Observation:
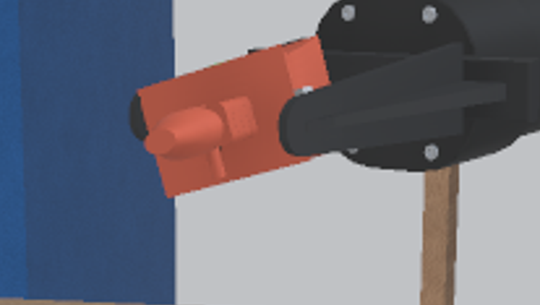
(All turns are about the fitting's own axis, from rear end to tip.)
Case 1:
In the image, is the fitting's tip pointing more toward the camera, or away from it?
toward
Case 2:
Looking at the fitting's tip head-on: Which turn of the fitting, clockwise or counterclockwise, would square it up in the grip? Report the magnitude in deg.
clockwise, 15°
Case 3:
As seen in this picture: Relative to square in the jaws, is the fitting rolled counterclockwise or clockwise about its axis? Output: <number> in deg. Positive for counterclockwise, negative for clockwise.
15
